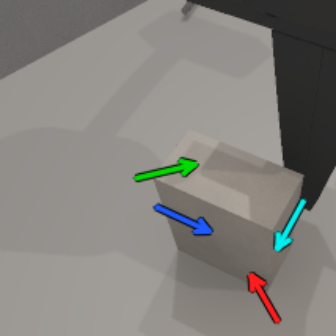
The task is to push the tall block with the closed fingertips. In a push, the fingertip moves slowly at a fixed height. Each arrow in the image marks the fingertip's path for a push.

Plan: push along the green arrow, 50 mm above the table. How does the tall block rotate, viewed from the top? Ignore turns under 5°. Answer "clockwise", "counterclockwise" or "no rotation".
clockwise
